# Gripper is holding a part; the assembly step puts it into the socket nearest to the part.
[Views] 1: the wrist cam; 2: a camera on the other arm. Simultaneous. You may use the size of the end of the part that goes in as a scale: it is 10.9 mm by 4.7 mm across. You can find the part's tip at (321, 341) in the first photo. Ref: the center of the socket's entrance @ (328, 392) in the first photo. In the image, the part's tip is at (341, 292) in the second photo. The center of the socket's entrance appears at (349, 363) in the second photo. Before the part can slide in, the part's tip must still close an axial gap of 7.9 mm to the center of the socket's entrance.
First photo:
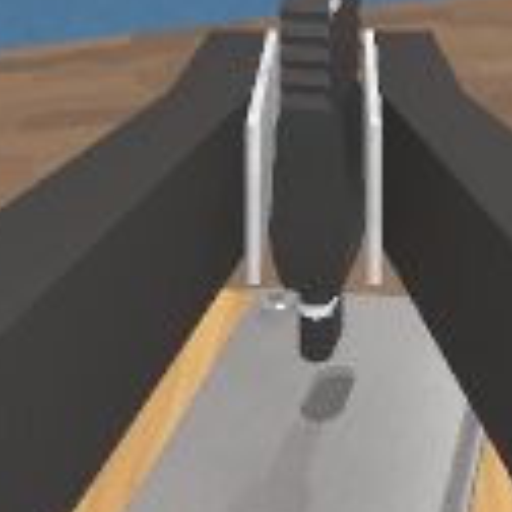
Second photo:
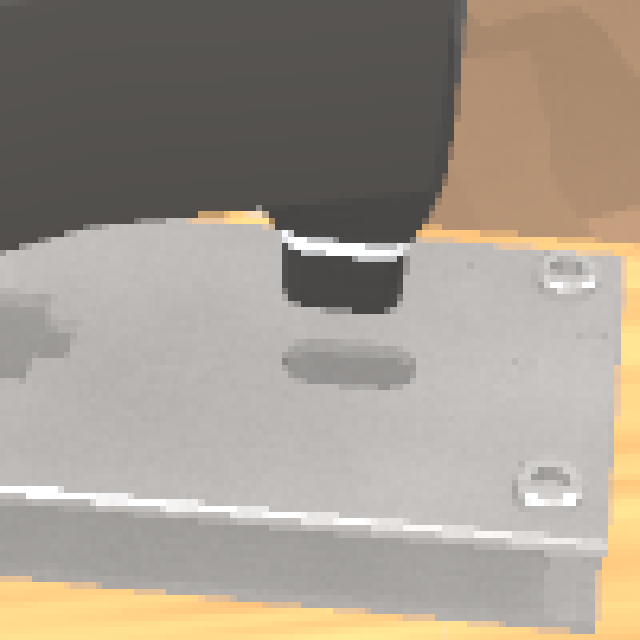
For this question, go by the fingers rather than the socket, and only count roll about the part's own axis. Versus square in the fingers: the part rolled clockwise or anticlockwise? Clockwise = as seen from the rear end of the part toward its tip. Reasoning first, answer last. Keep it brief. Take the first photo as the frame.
Across its tip, its midline runs from (306, 339) to (337, 343)
Square in the fingers, that would run from (306, 341) to (337, 341)
So it's rolled about 14° clockwise
=> clockwise

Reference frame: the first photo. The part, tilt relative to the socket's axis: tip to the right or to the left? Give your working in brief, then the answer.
Tip at (321, 341)
30 mm back along its center line: (321, 131)
If it were straight, that would be at (301, 136)
The difference has a component of 21.1 px to the right
At about 7.05 px/mm, that's 21.1 / 7.05 = 3.0 mm
Its rear end leans asin(3.0 / 30) = 6° that way, so its tip points to the left
=> left

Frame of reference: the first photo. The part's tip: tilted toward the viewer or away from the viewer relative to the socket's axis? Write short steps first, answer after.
If it were straight, the part would be seen about 58° from end-on
It's seen about 60° from end-on
Its rear end leans 60 - 58 = 2° away from the viewer, so its tip points toward the viewer
=> toward

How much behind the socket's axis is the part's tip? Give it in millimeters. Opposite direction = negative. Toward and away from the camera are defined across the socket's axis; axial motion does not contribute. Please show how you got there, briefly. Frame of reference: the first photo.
The first photo: tip at (321, 341), socket at (328, 392)
The second photo: tip at (341, 292), socket at (349, 363)
Let g be the gap along the axis, d the offset away from the first photo's camera, and s the offset to the right in the first photo
s ≈ -0.3 mm
In the first photo it looks 6.2 mm out along the axis: 0.83 g + 0.55 d = 6.2
In the second photo it looks -0.7 mm across the axis (right is positive): 0.98 d + 0.22 s = -0.7
Solving: g = 7.9 mm, d = -0.6 mm
=> -0.6

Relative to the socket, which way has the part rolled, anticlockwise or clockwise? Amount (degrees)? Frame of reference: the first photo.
anticlockwise, 2 deg
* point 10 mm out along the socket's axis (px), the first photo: (322, 324)
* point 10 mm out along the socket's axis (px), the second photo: (349, 274)
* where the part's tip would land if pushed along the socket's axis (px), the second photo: (341, 362)
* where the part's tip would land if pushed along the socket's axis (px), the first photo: (327, 395)
